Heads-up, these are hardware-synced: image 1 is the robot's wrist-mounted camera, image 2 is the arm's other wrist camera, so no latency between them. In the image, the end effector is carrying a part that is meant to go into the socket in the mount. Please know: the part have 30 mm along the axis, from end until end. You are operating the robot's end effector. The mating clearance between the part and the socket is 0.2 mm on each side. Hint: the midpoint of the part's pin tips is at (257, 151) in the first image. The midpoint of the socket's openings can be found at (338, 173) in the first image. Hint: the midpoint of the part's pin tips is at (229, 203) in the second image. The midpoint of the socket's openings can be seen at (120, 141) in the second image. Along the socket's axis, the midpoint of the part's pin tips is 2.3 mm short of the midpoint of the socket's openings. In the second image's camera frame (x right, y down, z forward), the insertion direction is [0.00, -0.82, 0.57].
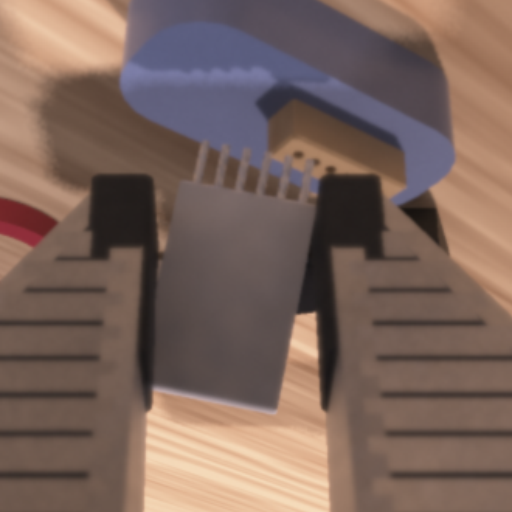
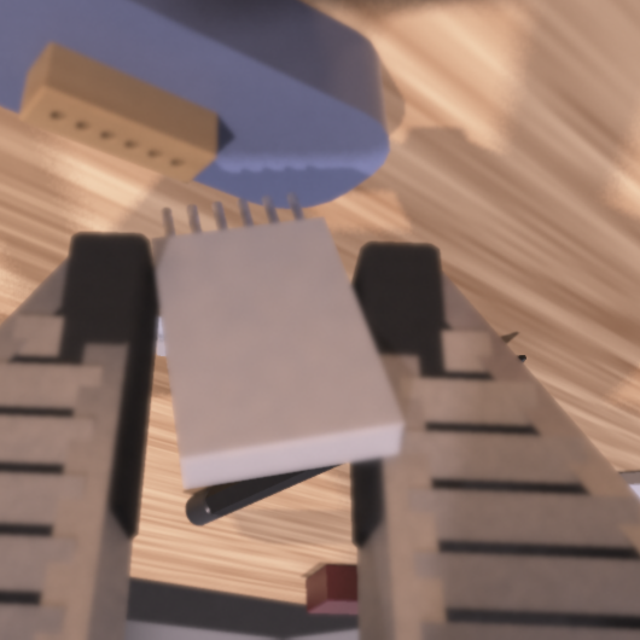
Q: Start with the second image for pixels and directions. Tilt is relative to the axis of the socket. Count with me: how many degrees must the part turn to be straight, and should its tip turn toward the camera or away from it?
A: 19.7 degrees, toward the camera.
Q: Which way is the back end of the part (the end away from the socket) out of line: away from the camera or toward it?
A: Toward it
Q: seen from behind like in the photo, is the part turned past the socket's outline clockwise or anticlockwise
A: anticlockwise
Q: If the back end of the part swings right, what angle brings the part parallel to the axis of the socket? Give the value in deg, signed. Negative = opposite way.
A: -8.0
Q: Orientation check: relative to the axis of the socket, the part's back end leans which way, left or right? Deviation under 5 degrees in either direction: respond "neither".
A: right
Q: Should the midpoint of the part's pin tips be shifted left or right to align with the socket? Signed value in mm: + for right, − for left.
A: -10.9
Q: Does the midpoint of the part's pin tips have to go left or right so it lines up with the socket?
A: left
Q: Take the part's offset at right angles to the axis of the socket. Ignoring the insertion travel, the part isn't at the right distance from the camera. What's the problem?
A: It's too far from the camera.
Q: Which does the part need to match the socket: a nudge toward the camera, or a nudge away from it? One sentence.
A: It needs a nudge toward the camera.
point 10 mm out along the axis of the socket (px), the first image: (339, 240)
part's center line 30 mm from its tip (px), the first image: (206, 397)
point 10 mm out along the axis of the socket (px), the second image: (111, 231)
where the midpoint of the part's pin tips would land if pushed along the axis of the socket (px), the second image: (229, 184)
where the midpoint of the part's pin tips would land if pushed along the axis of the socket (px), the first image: (258, 135)
